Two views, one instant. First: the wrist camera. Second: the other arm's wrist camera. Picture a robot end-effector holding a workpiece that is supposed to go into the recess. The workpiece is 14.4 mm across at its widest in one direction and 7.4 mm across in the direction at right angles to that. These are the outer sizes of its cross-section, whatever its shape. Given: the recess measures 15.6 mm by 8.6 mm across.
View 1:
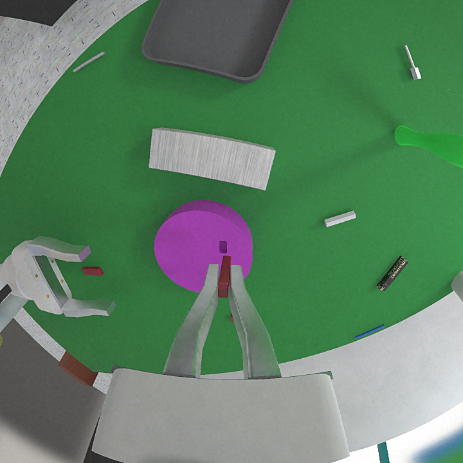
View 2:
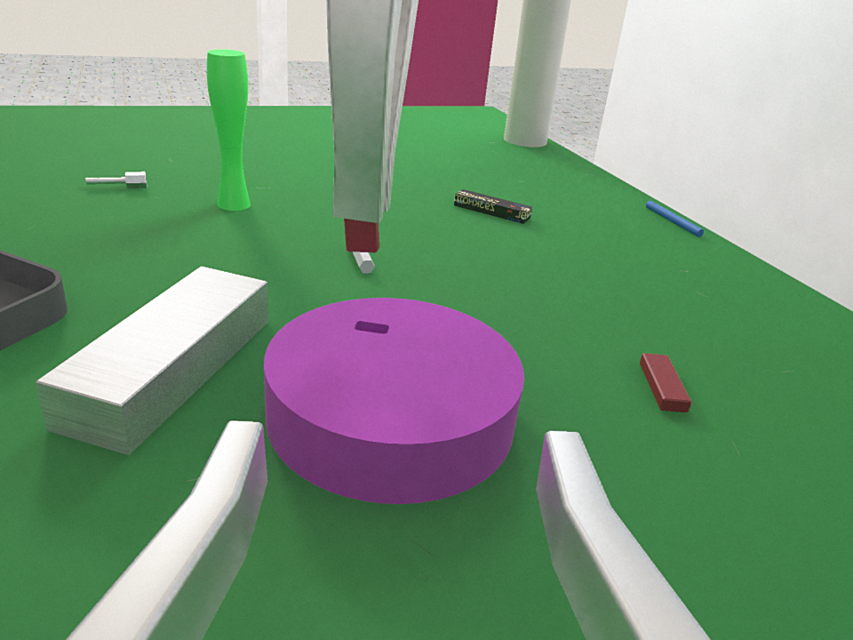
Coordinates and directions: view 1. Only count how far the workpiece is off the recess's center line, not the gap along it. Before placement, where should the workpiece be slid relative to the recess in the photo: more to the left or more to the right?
It should be slid more to the left.
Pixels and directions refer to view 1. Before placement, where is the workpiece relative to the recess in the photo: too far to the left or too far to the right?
It's too far to the right.
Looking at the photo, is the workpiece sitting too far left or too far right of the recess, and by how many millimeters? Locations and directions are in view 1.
Too far right, 6.4 mm
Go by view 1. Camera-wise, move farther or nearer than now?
Farther
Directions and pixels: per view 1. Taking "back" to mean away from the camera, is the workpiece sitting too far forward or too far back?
too far forward
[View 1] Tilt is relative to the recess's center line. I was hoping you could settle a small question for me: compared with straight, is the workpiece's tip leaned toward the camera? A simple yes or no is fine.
No
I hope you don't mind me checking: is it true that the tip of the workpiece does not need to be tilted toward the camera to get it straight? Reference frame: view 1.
No
